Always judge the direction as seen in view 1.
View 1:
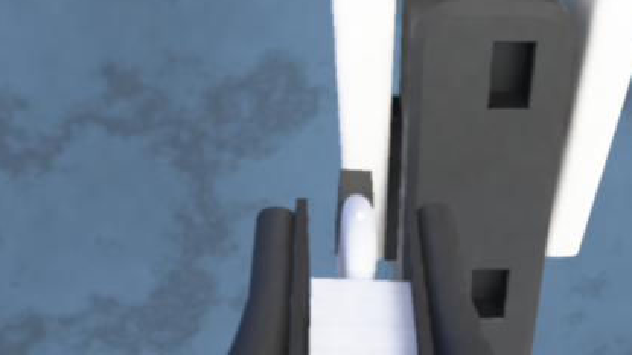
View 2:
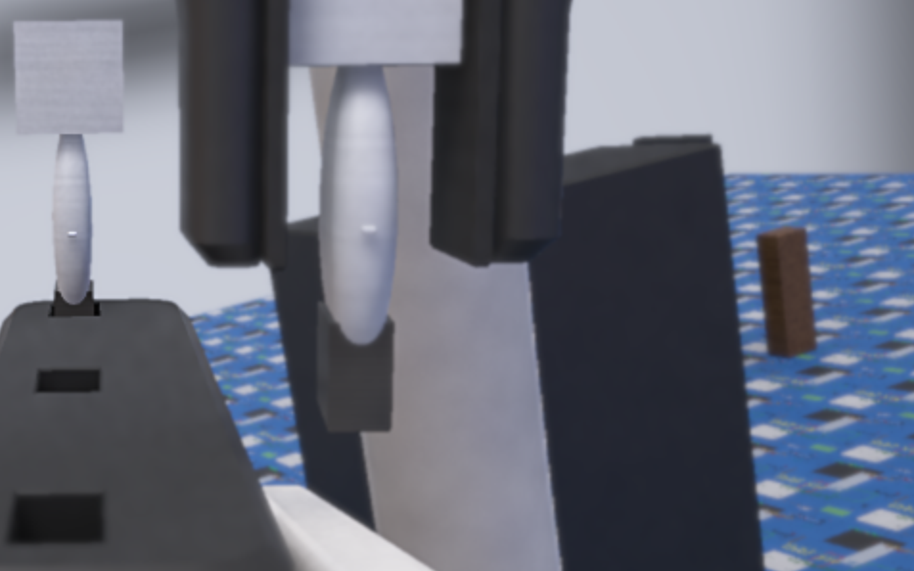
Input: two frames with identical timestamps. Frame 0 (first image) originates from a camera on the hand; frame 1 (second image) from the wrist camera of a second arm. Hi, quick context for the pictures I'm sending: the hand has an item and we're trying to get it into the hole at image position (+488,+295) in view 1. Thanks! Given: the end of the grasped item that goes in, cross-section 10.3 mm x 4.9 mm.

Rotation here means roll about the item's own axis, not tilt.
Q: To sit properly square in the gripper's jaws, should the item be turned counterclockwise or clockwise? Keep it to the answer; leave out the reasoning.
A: Counterclockwise
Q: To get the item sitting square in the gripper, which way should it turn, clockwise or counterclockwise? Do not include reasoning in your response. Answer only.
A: Counterclockwise
